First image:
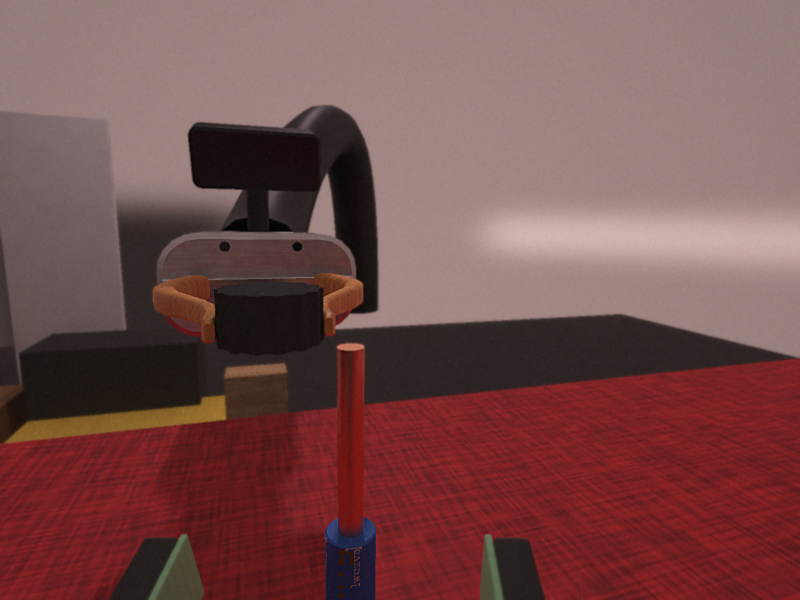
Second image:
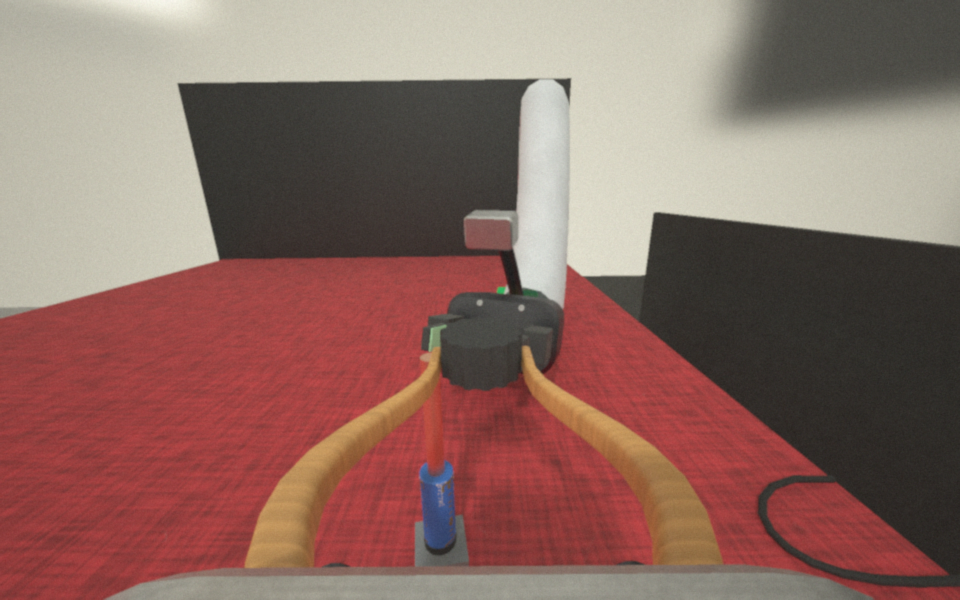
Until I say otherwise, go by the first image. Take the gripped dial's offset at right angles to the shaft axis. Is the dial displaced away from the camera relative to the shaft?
Yes
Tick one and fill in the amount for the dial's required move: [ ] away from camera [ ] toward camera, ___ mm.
Toward camera, 9 mm
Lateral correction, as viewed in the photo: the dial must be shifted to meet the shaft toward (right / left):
Right
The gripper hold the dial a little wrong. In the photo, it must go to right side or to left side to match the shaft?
Right side
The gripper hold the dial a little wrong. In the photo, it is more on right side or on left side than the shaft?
Left side
